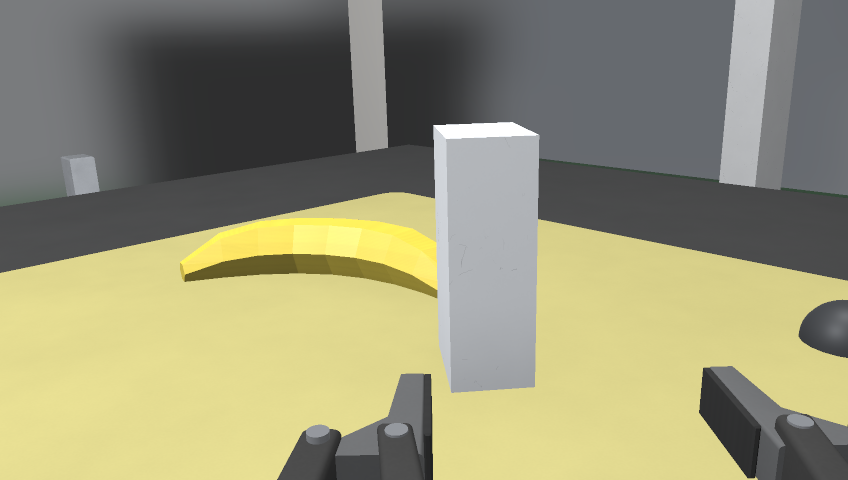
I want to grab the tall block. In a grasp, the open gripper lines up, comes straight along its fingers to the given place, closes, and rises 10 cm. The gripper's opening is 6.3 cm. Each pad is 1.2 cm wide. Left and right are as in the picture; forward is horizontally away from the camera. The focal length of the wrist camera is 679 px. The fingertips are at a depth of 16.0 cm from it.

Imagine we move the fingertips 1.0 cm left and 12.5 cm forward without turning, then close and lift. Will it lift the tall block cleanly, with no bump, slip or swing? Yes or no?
Yes

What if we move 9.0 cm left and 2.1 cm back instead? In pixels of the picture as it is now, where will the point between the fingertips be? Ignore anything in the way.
(148, 454)

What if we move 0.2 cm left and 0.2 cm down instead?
(555, 399)

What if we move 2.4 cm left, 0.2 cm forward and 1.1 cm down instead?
(463, 431)

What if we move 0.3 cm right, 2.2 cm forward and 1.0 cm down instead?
(558, 388)

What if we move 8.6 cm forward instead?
(517, 275)

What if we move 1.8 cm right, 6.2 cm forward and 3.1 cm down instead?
(580, 385)

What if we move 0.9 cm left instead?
(528, 394)
